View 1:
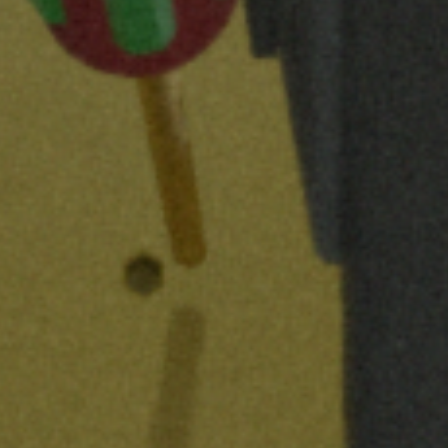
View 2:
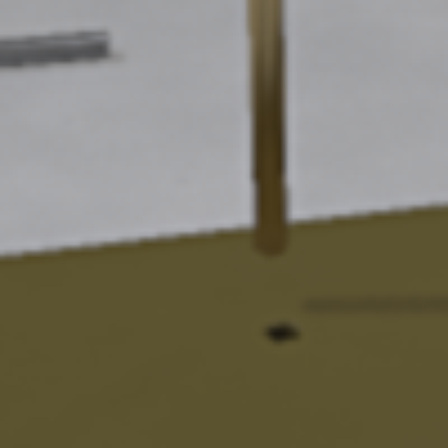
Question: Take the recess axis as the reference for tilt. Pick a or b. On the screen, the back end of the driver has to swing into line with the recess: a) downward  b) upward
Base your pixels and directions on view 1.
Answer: a
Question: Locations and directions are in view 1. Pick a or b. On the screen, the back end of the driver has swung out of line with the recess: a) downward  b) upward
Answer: b
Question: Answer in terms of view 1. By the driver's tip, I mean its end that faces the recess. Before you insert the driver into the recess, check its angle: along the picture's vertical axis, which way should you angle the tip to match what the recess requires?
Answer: Up
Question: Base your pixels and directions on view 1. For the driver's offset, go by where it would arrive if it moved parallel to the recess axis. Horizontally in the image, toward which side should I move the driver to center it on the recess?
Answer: The left.
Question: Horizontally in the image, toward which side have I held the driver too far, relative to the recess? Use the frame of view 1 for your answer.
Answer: The right.
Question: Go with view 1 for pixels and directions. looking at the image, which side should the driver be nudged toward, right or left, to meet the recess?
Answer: left
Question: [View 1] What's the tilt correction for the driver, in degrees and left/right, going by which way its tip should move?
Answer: 5° left
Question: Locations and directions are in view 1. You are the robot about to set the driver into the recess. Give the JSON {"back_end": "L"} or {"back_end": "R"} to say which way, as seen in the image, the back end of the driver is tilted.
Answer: {"back_end": "L"}
